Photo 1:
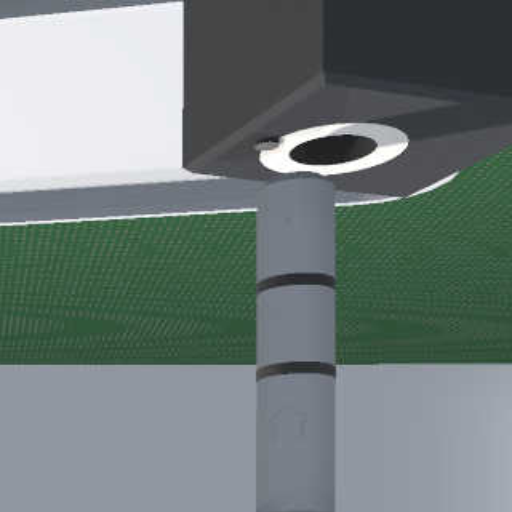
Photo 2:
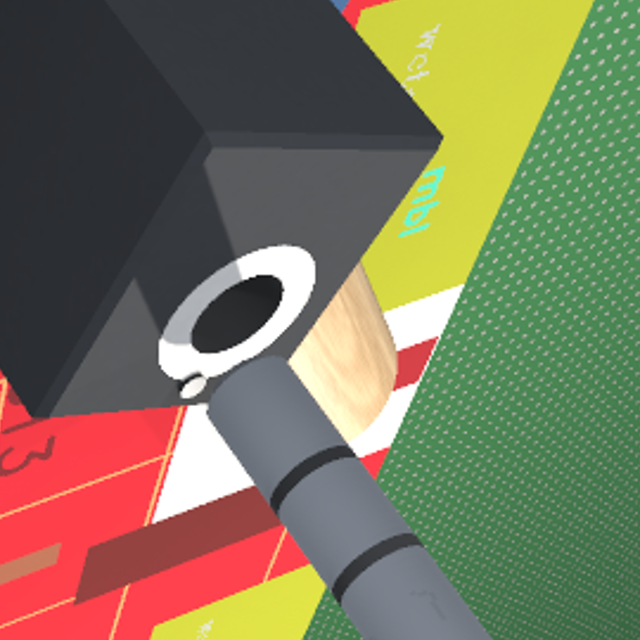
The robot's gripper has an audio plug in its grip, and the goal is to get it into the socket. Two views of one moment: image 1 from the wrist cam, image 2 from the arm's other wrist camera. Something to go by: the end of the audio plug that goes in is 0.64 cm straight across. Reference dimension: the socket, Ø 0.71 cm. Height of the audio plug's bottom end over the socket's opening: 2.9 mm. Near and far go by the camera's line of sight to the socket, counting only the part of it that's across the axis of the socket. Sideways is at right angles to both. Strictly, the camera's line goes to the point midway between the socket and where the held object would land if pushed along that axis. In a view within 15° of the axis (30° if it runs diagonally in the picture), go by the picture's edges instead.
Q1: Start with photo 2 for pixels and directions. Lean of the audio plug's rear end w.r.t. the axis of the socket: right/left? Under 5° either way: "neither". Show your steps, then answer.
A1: Leading end at (240, 380)
20 mm back along its center line: (405, 609)
If it were straight, that would be at (405, 609)
The difference has a component of 0.0 px right
At about 16.3 px/mm, that's 0.0 / 16.3 = 0.0 mm
Its rear end leans asin(0.0 / 20) = 0° that way
Answer: neither
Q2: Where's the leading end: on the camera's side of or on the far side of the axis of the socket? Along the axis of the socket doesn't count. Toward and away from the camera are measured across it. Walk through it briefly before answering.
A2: Photo 2: leading end at (240, 380), socket at (236, 314)
Photo 1: leading end at (295, 180), socket at (332, 150)
Let g be the gap along the axis, d the offset away from photo 2's camera, and s the offset to the right in photo 2
s ≈ -2.3 mm
In photo 2 it looks 3.6 mm out along the axis: 0.87 g + 0.49 d = 3.6
In photo 1 it looks -3.0 mm across the axis (right is positive): -0.95 d + 0.33 s = -3.0
Solving: g = 2.8 mm, d = 2.4 mm
Answer: far side
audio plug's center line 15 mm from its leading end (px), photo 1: (295, 352)
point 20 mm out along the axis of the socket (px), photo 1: (332, 378)
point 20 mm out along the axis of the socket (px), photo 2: (403, 541)
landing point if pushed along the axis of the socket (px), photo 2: (218, 349)
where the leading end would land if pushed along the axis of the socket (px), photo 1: (295, 148)
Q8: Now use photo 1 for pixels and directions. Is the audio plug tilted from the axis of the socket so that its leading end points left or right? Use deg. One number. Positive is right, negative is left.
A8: 0
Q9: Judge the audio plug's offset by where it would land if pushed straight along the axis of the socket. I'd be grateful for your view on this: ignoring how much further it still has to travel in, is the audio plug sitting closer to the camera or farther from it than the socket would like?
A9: closer
